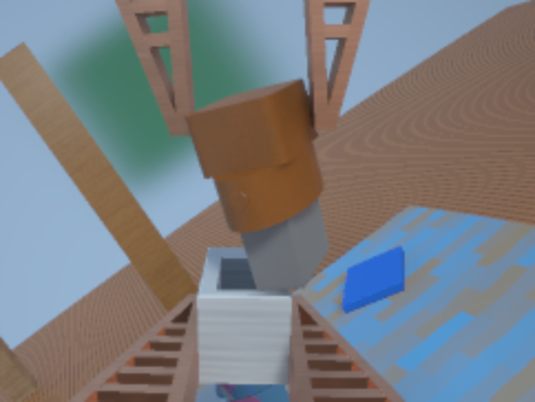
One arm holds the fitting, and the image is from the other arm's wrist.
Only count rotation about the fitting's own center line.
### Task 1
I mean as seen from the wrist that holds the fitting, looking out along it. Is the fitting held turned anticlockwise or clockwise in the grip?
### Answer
Clockwise
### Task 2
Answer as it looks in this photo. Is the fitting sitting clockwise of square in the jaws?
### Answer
Yes
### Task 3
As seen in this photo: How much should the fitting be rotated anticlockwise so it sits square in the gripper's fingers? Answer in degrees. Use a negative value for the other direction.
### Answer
22
